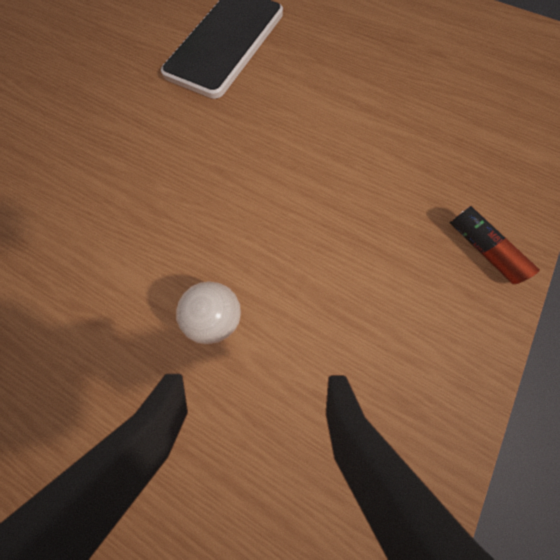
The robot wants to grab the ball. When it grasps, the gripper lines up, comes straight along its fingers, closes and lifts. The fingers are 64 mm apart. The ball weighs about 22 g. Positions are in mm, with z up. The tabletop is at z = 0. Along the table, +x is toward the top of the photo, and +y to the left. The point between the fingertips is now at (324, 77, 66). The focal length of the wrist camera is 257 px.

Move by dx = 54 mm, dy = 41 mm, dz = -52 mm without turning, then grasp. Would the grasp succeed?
Yes

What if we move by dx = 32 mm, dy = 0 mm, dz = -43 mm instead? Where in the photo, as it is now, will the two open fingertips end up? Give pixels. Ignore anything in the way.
(214, 332) and (313, 332)

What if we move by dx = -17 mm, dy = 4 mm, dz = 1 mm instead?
(171, 438) and (319, 439)

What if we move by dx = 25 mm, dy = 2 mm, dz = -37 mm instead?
(207, 341) and (311, 342)

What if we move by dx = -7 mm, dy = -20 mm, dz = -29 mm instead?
(238, 400) and (354, 402)
